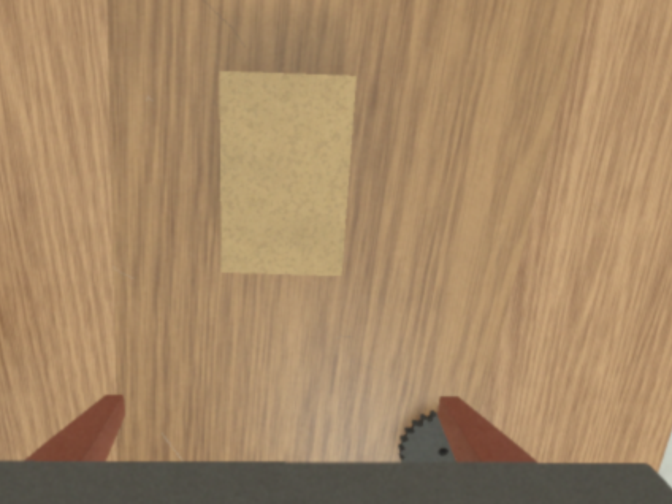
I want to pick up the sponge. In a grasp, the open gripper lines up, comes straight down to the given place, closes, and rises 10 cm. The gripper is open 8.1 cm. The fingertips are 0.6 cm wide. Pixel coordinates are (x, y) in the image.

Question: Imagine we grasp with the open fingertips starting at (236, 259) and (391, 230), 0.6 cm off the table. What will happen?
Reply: A finger hits the sponge on the way in.
